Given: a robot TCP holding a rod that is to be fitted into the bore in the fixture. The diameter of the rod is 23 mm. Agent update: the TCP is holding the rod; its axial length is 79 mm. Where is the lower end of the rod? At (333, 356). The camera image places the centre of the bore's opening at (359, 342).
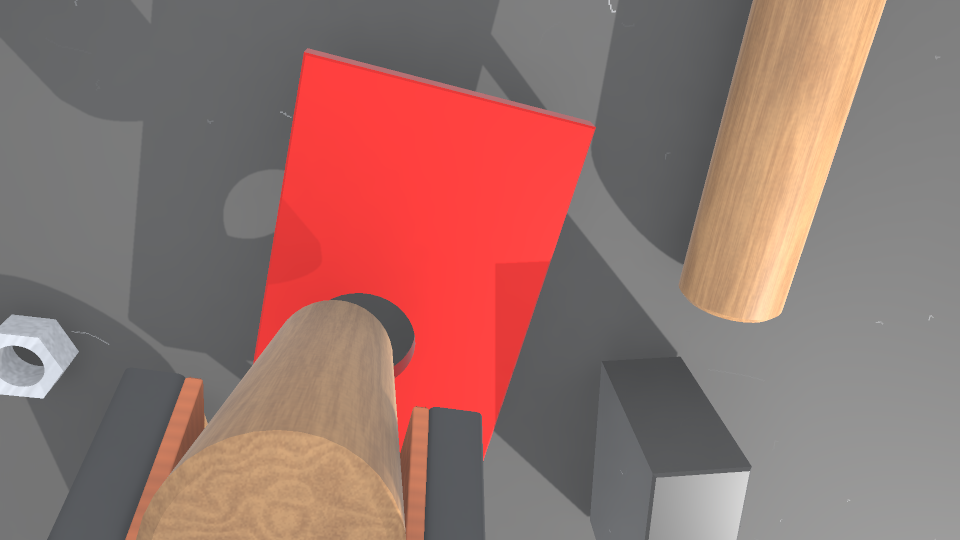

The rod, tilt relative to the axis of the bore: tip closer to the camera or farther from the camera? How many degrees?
farther, 19°

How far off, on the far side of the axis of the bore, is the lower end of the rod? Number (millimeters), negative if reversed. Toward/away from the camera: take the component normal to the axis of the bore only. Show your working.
Tip at (333, 356), bore at (359, 342)
Gap along the axis ≈ 10.2 mm
Pushed straight in, it lands at (338, 330)
Its miss has a component of 8.5 px closer to the camera
Scale that way ≈ 4.13 px/mm
Offset = 8.5 / 4.13 = 2.1 mm
Final answer: -2.1

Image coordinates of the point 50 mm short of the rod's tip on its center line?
(306, 446)

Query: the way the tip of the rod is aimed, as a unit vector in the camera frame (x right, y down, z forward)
[-0.14, -0.10, 0.98]

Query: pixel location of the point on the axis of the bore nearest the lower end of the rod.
(356, 368)

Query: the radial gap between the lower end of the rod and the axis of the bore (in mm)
5.2 mm
